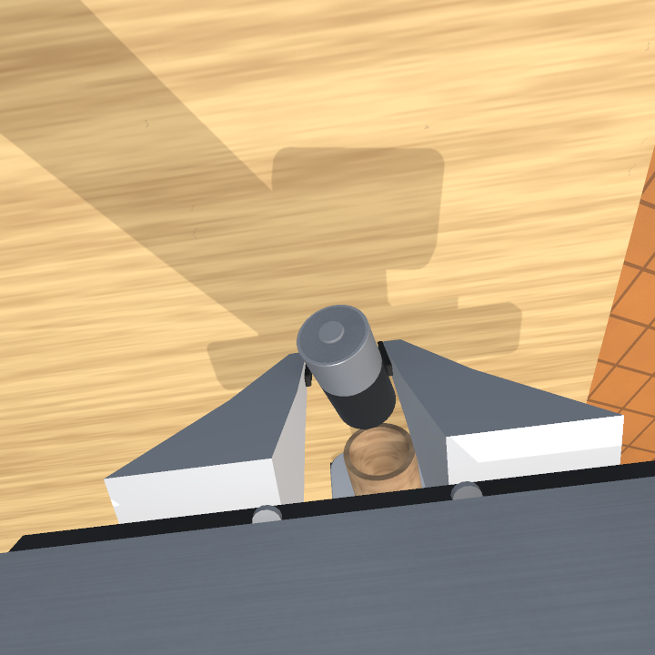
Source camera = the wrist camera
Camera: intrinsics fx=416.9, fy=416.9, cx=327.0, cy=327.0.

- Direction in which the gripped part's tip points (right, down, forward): [0.30, 0.60, 0.74]
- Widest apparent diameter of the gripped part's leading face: 60 px
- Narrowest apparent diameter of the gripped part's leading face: 53 px
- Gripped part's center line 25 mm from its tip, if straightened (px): [355, 355]
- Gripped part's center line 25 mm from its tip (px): [350, 371]
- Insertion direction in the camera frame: [0.22, 0.82, 0.52]
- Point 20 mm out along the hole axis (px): [371, 417]

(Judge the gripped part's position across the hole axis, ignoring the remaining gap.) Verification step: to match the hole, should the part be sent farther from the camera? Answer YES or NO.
NO

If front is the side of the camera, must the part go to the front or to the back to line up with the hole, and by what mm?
To the front, 8 mm.

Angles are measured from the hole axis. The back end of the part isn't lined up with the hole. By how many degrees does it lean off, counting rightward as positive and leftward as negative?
-7°

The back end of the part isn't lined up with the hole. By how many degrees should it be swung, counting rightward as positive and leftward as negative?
+7°

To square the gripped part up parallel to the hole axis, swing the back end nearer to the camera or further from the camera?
Further

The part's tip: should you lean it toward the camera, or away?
toward
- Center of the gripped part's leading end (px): [366, 401]
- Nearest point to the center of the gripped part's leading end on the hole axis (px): [370, 414]
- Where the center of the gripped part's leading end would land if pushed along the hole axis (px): [374, 436]
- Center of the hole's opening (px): [378, 449]
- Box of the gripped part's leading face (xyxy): [337, 375, 395, 429]
